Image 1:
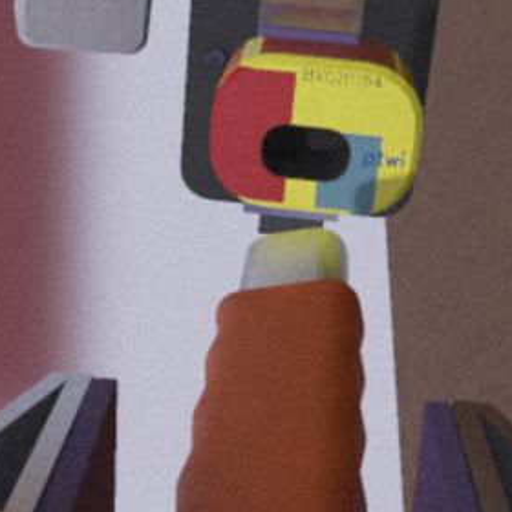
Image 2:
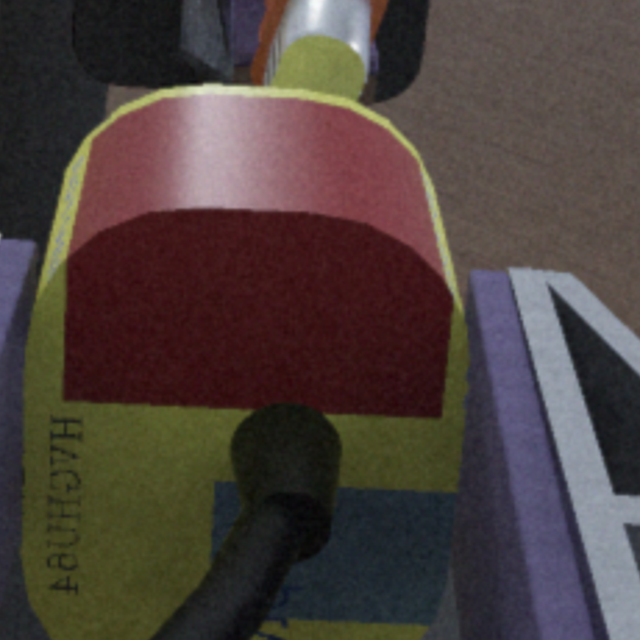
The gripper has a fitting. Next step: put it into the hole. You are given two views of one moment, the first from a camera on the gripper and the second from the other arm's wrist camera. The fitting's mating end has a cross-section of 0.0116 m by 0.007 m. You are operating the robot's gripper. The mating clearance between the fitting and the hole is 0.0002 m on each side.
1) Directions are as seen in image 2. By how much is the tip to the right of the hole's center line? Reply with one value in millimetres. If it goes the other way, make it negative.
3
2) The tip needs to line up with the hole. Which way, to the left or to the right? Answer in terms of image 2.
left
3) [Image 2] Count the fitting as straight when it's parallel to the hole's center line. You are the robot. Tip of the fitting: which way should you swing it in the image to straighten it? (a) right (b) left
a
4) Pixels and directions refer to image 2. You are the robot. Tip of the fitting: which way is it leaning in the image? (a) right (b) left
b
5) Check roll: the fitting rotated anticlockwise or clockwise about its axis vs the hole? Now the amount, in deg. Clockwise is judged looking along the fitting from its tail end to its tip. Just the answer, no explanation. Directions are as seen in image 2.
anticlockwise, 16°
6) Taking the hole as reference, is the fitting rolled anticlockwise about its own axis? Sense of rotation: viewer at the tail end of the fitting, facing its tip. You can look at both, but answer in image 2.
yes
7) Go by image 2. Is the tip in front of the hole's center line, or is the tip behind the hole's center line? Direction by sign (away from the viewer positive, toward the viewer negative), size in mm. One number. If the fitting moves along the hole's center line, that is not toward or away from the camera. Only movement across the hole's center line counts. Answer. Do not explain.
1
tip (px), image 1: (297, 256)
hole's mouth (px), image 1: (305, 153)
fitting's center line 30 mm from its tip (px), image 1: (280, 417)
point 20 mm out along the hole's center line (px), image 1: (300, 203)
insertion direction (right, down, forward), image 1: [0.07, -0.31, 0.95]
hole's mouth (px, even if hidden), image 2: (279, 289)
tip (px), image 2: (311, 100)
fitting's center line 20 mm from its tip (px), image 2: (321, 10)
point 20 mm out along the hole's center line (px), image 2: (274, 147)
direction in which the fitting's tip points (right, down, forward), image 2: [-0.08, 0.30, -0.95]
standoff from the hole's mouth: 29 mm
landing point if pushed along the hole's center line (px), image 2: (329, 294)
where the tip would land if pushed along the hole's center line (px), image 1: (304, 173)
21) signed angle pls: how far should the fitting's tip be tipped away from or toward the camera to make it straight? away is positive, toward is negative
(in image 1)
+5°
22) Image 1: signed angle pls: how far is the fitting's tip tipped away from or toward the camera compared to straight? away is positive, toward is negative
-5°
